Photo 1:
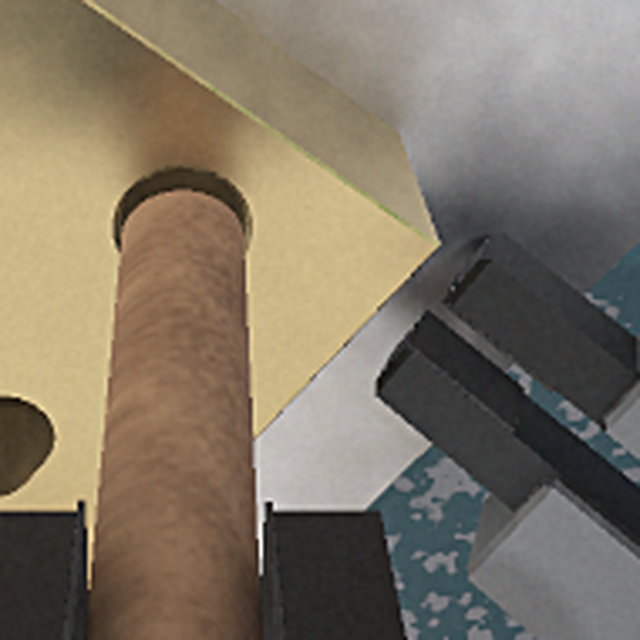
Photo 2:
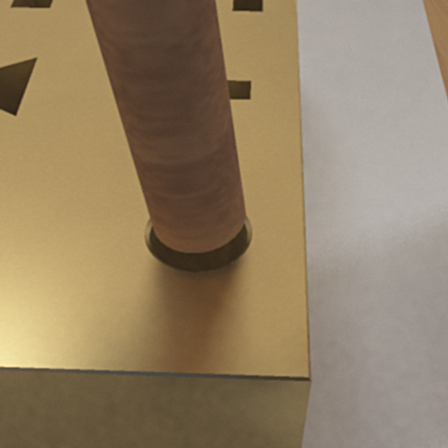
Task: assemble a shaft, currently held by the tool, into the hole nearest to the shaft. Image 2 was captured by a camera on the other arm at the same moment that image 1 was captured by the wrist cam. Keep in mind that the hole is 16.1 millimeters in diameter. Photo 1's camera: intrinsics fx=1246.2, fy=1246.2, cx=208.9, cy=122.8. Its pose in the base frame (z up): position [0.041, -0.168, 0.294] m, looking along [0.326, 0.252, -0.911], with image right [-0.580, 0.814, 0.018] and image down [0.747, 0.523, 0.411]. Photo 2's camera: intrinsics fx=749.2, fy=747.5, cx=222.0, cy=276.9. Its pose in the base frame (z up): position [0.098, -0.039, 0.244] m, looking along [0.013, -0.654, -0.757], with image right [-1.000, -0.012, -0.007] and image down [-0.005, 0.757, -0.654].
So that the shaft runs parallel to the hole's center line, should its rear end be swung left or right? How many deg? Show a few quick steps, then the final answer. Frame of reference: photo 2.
Tip at (199, 216)
30 mm back along its center line: (164, 60)
If it were straight, that would be at (191, 50)
The difference has a component of 27.3 px left
At about 7.79 px/mm, that's 27.3 / 7.79 = 3.5 mm
Its rear end leans asin(3.5 / 30) = 7° that way, so its tip points right
Answer: Right, 7°
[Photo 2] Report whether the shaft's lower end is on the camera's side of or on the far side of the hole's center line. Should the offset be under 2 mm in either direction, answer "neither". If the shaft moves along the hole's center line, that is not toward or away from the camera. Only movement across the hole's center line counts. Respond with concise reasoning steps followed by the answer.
Photo 2: tip at (199, 216), hole at (198, 232)
Photo 1: tip at (182, 241), hole at (182, 228)
Let g be the gap along the axis, d the offset away from photo 2's camera, and s the offset to the right in photo 2
s ≈ 0.2 mm
In photo 2 it looks 2.5 mm out along the axis: 0.7 g + 0.71 d = 2.5
In photo 1 it looks 1.5 mm out along the axis: 0.49 g - 0.45 d - 0.75 s = 1.5
Solving: g = 3.5 mm, d = 0.1 mm
Answer: neither
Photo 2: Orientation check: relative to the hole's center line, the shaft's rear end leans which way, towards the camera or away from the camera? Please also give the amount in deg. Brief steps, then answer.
Tip at (199, 216)
30 mm back along its center line: (164, 60)
If it were straight, that would be at (191, 50)
The difference has a component of 7.6 px towards the camera
At about 4.36 px/mm, that's 7.6 / 4.36 = 1.7 mm
Its rear end leans asin(1.7 / 30) = 3° that way, so its tip points away from the camera
Answer: Towards, 3°
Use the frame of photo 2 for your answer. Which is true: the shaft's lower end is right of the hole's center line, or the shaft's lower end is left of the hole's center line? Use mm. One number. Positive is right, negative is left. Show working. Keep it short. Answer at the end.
Tip at (199, 216), hole at (198, 232)
Gap along the axis ≈ 3.5 mm
Pushed straight in, it lands at (199, 231)
Its miss has a component of 1.2 px right
Scale that way ≈ 6.14 px/mm
Offset = 1.2 / 6.14 = 0.2 mm
Answer: 0.2
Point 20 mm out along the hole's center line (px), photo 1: (182, 317)
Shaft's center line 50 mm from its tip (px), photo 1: (175, 583)
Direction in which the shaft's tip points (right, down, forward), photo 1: [-0.01, -0.53, 0.85]
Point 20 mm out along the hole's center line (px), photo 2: (194, 134)
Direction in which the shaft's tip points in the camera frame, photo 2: [0.12, 0.60, 0.79]
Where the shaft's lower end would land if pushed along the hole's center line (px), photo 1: (182, 227)
